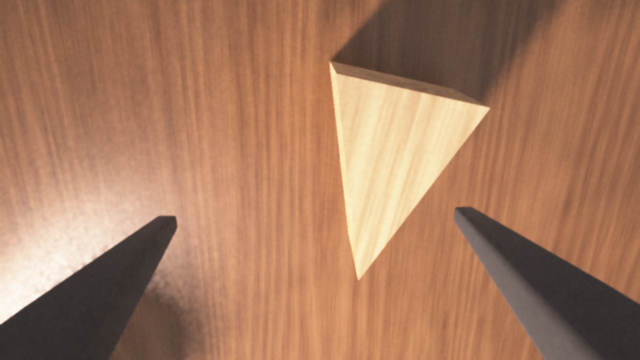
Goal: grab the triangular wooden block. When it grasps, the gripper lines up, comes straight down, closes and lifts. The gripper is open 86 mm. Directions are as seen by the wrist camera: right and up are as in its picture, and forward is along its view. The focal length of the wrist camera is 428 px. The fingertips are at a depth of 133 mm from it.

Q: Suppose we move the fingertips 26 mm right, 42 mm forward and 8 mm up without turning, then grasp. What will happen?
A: It's held firmly, and lifts cleanly.

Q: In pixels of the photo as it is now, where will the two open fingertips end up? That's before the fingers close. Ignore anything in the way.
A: (275, 192) and (484, 186)

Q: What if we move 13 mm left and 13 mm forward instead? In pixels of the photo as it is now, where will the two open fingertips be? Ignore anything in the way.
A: (150, 218) and (403, 210)

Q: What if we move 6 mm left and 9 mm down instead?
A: (156, 250) and (433, 241)

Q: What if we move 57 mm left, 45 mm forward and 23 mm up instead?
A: (75, 154) and (284, 149)
